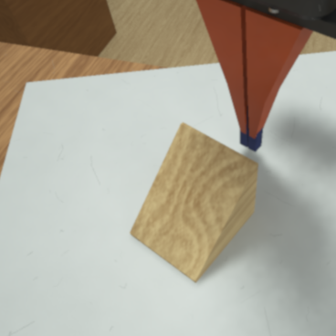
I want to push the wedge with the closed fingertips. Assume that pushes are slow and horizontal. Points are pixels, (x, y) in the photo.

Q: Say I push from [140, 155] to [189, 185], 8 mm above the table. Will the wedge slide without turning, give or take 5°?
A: No

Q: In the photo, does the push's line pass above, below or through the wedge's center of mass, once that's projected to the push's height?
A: Above it

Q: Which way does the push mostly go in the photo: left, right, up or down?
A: right
